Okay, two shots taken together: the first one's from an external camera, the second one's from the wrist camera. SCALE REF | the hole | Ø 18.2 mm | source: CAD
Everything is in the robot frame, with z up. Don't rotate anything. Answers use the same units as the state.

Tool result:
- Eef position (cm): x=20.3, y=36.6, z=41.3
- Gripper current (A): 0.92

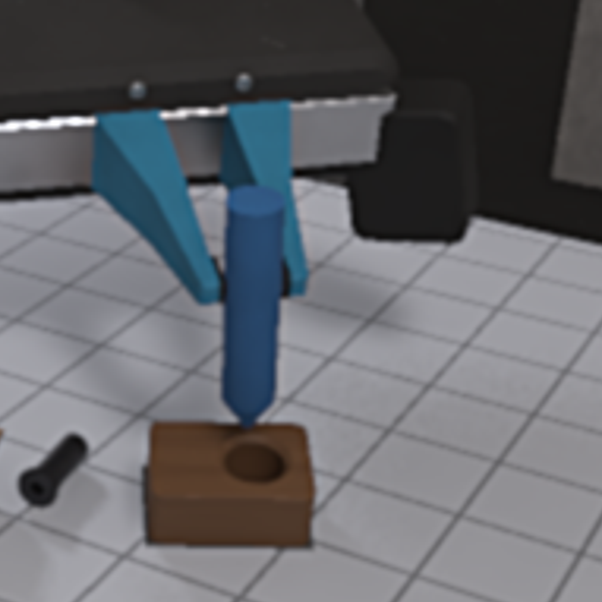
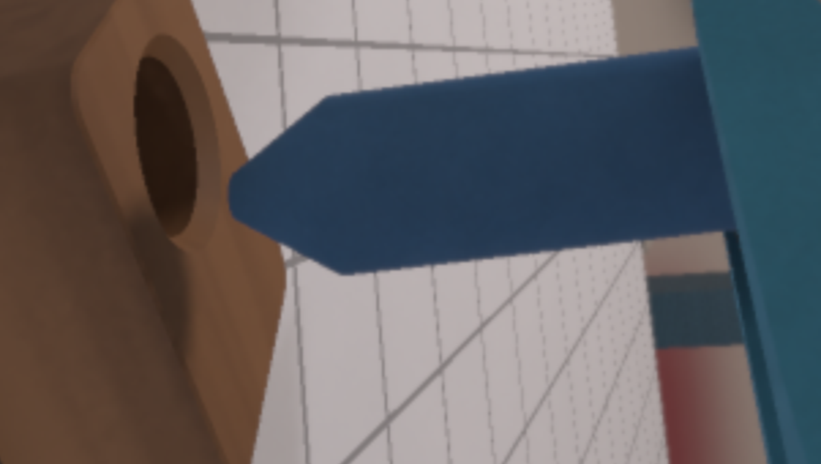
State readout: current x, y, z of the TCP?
x=20.3, y=36.6, z=41.3
